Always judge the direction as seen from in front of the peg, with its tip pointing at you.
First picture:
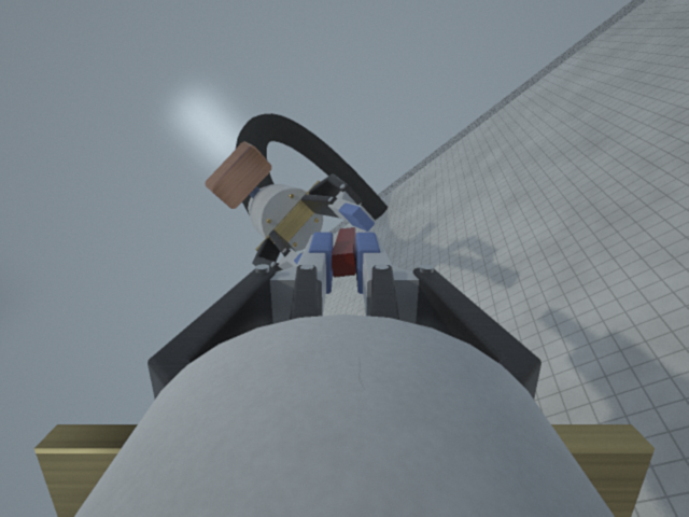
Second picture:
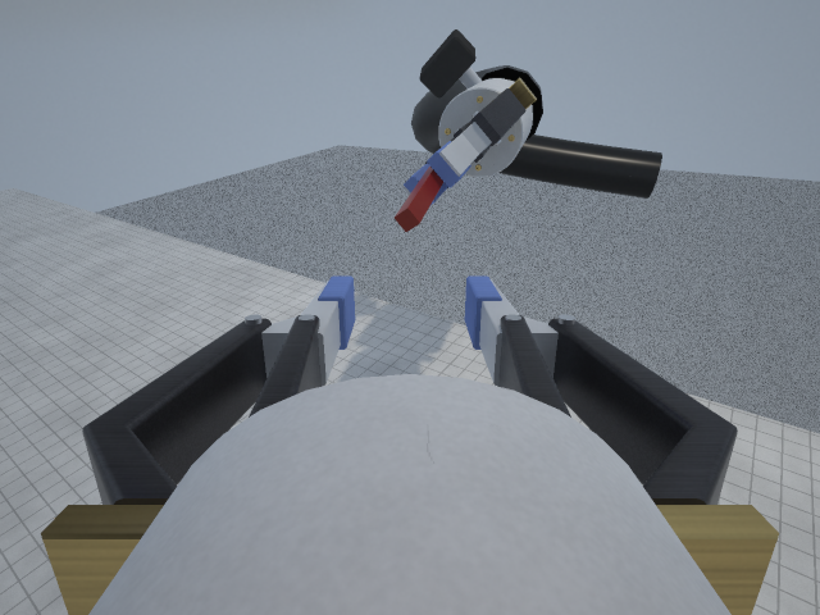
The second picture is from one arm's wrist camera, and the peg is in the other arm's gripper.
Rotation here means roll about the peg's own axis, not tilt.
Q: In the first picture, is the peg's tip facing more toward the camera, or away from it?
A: away
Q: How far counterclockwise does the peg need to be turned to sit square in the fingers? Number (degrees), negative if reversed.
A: 7
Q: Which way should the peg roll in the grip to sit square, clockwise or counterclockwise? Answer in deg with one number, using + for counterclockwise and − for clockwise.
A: 7
